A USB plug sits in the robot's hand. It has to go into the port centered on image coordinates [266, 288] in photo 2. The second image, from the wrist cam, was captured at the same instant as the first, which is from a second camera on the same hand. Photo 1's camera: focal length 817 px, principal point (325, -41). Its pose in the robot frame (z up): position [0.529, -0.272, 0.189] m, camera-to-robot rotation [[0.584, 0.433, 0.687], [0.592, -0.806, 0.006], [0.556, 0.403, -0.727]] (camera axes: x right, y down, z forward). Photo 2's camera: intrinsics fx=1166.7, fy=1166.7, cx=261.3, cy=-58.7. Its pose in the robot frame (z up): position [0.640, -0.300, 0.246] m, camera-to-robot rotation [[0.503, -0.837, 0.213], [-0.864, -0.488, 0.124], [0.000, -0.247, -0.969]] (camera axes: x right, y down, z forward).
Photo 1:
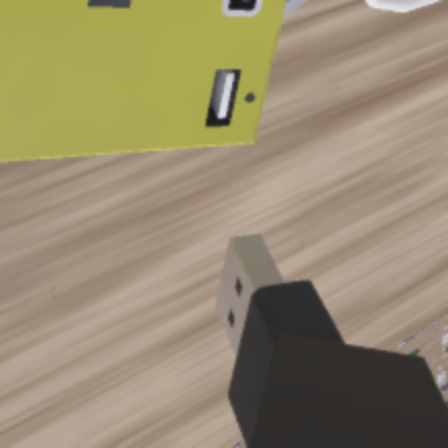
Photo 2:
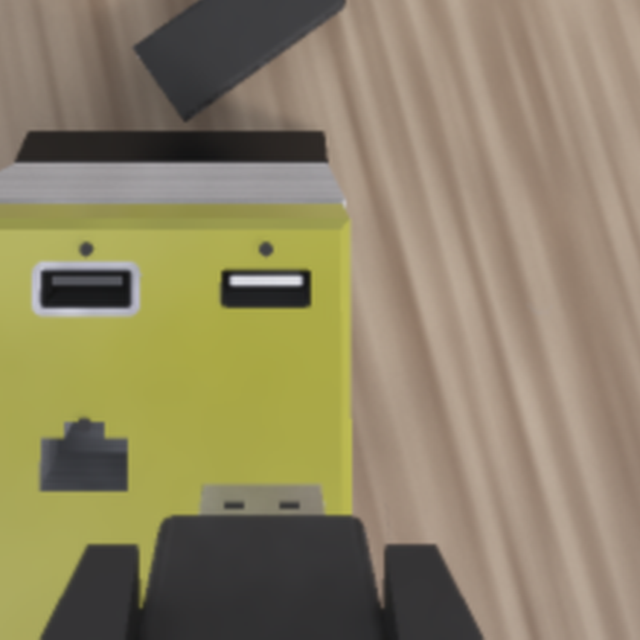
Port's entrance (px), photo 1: (223, 98)
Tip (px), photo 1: (237, 269)
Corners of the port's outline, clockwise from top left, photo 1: (215, 69), (242, 68), (229, 126), (204, 127)
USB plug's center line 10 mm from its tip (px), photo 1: (262, 325)
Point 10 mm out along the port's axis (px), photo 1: (240, 129)
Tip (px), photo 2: (261, 506)
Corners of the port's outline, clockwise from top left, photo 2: (220, 269), (311, 269), (311, 307), (220, 307)
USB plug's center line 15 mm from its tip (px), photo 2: (261, 574)
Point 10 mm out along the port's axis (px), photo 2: (266, 305)
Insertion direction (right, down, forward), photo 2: [0.00, 0.08, 1.00]
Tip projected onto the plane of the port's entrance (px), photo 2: (261, 379)
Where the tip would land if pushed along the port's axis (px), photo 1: (159, 98)
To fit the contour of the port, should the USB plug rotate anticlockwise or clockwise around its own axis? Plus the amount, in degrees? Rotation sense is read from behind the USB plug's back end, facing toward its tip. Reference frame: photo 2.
0°
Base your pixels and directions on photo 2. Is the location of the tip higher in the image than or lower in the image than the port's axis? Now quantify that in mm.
12 mm lower
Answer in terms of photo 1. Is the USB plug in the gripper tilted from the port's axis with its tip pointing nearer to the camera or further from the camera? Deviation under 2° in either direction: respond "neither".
neither
